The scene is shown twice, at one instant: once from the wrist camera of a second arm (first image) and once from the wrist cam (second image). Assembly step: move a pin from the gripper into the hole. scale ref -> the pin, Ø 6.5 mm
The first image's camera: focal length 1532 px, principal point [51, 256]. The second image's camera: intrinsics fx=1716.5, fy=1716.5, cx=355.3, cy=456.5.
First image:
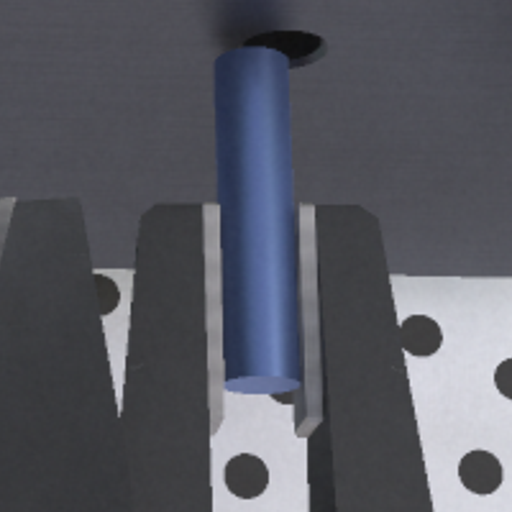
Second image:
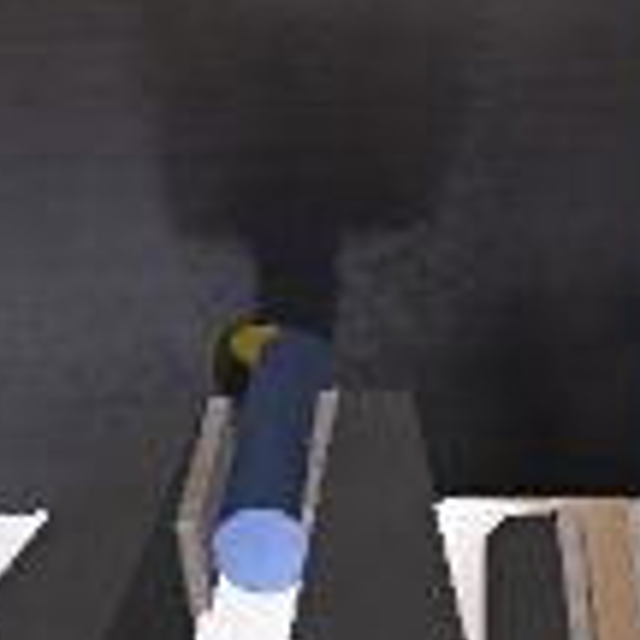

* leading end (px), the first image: [250, 63]
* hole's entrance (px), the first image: [282, 50]
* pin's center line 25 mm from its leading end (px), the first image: [259, 340]
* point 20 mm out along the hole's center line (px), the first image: [290, 268]
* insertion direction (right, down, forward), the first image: [0.01, -0.95, 0.31]
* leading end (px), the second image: [294, 367]
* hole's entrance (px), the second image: [261, 366]
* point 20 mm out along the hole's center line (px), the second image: [235, 485]
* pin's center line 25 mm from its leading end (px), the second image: [267, 523]
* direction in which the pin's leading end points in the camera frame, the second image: [0.04, -0.46, 0.89]
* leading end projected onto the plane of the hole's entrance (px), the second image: [295, 361]
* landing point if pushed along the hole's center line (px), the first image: [250, 51]
